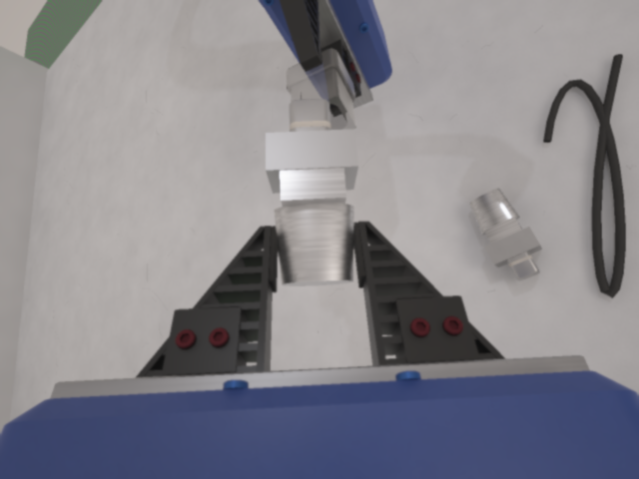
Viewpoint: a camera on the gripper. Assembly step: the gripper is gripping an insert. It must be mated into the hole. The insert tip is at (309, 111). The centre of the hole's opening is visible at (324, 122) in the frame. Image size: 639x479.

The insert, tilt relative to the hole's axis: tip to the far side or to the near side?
near side

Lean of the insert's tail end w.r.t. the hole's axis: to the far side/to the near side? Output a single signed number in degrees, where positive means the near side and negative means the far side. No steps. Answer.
-8

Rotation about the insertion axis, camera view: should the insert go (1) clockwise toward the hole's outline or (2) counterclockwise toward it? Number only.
2

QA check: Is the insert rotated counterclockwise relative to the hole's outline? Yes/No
No

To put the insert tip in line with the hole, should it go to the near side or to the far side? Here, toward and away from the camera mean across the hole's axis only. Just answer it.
far side

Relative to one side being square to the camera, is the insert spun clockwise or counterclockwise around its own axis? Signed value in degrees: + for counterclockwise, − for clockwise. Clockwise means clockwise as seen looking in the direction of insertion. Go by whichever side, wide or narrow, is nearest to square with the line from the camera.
0

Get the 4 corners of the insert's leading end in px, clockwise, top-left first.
(289, 99), (328, 98), (327, 122), (292, 123)

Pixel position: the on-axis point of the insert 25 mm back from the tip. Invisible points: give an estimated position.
(312, 174)

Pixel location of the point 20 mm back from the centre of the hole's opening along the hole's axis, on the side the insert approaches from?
(328, 162)

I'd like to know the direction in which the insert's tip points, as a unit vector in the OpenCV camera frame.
[-0.05, -0.95, 0.29]

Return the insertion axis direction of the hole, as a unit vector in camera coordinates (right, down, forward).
[-0.07, -0.90, 0.42]

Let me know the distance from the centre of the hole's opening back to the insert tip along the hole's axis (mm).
8

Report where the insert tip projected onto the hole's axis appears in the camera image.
(326, 138)

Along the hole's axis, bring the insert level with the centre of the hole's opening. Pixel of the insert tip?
(308, 94)
